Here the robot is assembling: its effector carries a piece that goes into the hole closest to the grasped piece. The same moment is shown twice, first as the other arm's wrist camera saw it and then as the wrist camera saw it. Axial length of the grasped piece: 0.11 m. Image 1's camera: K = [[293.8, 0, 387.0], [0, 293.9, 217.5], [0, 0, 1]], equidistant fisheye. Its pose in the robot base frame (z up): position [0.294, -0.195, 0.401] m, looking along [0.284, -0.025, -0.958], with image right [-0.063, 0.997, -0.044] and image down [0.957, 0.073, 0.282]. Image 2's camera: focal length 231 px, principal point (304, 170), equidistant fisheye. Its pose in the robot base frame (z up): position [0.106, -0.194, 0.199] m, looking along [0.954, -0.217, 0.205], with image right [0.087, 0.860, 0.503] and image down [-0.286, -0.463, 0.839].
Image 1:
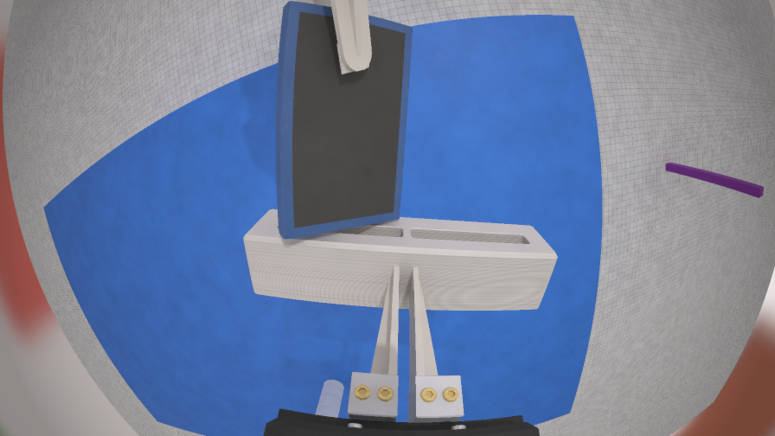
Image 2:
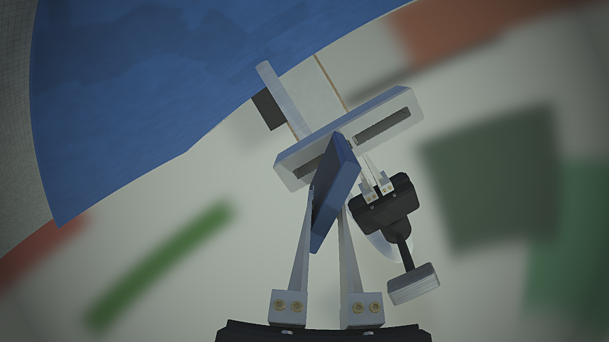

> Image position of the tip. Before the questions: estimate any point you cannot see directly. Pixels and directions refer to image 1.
(343, 225)
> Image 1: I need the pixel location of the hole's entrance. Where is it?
(339, 227)
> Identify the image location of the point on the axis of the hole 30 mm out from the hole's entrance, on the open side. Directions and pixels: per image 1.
(339, 175)
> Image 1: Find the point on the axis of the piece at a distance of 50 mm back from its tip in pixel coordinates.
(345, 130)
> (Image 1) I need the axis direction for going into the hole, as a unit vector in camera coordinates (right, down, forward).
[-0.06, 0.91, 0.40]
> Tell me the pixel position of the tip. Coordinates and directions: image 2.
(325, 162)
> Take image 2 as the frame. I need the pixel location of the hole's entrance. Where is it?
(322, 160)
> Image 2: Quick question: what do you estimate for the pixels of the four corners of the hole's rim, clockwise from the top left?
(292, 171), (348, 139), (353, 148), (297, 179)
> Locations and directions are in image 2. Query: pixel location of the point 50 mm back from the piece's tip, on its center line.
(327, 178)
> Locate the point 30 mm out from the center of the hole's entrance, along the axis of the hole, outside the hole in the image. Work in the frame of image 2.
(323, 170)
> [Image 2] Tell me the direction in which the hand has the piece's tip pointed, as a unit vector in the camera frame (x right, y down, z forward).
[0.07, -0.32, 0.94]
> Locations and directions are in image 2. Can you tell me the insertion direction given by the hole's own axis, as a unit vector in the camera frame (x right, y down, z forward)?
[0.02, -0.39, 0.92]
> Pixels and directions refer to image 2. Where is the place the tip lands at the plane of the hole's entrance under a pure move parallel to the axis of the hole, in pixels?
(325, 161)
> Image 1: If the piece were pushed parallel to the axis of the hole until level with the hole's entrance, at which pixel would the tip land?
(343, 230)
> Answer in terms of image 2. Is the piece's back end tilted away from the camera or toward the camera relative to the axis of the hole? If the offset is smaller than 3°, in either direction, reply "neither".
toward
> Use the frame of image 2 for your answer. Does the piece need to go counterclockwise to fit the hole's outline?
No
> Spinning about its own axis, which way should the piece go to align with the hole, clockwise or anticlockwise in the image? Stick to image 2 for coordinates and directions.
It should go clockwise.
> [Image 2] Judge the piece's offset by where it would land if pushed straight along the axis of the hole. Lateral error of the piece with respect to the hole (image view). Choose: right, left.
Right
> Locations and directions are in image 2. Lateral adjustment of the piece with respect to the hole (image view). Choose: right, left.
Left
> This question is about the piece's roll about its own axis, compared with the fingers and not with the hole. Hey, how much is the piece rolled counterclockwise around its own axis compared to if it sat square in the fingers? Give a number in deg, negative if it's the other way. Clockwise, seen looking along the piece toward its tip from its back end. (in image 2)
-20
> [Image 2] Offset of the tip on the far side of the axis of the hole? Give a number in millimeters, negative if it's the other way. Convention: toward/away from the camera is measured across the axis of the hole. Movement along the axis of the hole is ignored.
2
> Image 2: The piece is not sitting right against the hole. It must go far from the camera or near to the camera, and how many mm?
Near to the camera, by 2 mm.
